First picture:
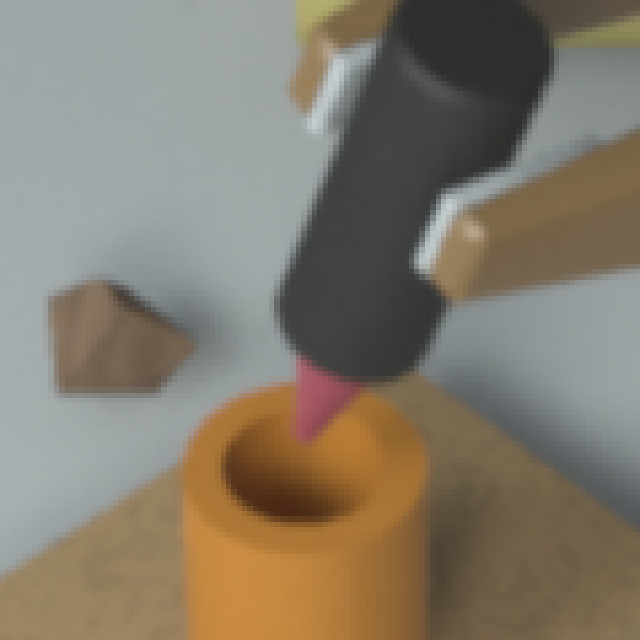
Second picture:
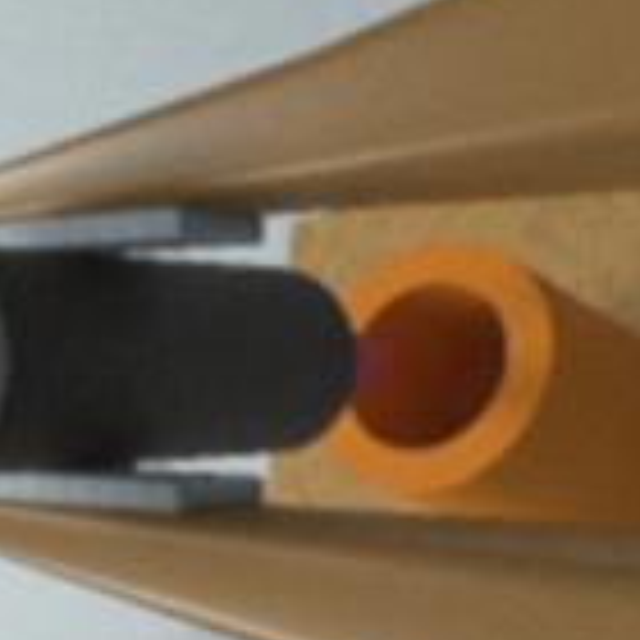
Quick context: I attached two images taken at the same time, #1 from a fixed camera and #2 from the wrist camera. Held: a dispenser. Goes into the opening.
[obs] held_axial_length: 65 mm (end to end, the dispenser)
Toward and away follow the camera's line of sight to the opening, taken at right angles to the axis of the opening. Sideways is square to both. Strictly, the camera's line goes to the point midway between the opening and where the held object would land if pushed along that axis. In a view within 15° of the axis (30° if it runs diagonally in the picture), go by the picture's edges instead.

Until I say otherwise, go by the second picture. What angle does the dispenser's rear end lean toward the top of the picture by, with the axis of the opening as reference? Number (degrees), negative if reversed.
-12
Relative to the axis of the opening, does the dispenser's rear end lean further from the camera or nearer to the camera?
Nearer
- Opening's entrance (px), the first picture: [304, 465]
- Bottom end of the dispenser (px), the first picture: [304, 434]
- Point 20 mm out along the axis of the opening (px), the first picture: [301, 325]
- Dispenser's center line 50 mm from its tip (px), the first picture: [433, 133]
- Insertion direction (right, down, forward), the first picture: [-0.03, 0.81, 0.58]
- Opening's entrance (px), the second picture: [423, 365]
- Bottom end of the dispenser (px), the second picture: [382, 359]
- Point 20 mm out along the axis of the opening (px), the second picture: [300, 305]
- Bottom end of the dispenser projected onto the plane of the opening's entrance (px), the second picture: [416, 375]
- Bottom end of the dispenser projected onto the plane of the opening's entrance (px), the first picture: [305, 473]
